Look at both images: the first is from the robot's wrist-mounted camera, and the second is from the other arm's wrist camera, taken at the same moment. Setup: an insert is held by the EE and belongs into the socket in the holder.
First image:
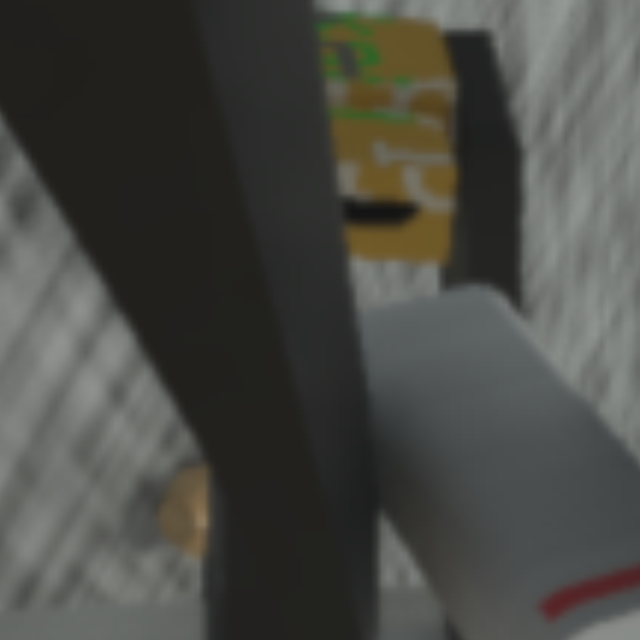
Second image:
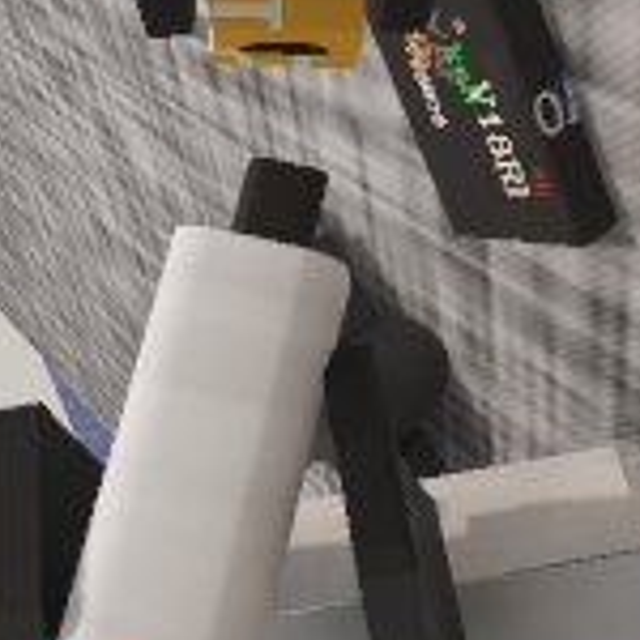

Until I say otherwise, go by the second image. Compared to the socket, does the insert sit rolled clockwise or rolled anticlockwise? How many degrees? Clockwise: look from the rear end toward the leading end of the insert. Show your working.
Across its leading end, its midline runs from x=251, y=155 to x=328, y=172
Matched to the socket, that would run from x=251, y=153 to x=327, y=174
So it's rolled about 9° anticlockwise
Answer: Anticlockwise, 9°

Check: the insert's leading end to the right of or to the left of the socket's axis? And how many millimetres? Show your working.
Leading end at x=289, y=163, socket at x=285, y=48
Gap along the axis ≈ 11.5 mm
Pushed straight in, it lands at x=287, y=36
Its miss has a component of 2.6 px to the right
Scale that way ≈ 11.77 px/mm
Offset = 2.6 / 11.77 = 0.2 mm
Answer: Right, 0.2 mm

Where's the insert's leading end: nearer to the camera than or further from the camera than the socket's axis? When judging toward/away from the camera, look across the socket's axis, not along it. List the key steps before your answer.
The second image: leading end at x=289, y=163, socket at x=285, y=48
The first image: leading end at x=382, y=322, socket at x=368, y=212
Let g be the gap along the axis, d the offset away from the second image's camera, and s the offset to the right in the second image
s ≈ 0.2 mm
In the second image it looks 9.2 mm out along the axis: 0.89 g + 0.45 d = 9.2
In the first image it looks 7.0 mm out along the axis: 0.43 g - 0.89 d - 0.15 s = 7.0
Solving: g = 11.5 mm, d = -2.3 mm
Answer: Nearer

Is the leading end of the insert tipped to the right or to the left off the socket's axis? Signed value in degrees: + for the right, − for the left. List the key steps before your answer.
Leading end at x=289, y=163
30 mm back along its center line: x=191, y=536
If it were straight, that would be at x=294, y=548
The difference has a component of 103.3 px to the left
At about 13.65 px/mm, that's 103.3 / 13.65 = 7.6 mm
Its rear end leans asin(7.6 / 30) = 15° that way, so its leading end points to the right
Answer: +15

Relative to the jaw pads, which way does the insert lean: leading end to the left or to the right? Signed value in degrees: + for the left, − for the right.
-23
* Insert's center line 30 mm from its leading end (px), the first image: x=553, y=557
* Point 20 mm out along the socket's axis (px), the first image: x=397, y=355
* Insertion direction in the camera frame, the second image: [-0.02, -0.96, 0.29]
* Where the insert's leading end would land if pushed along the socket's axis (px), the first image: x=366, y=244
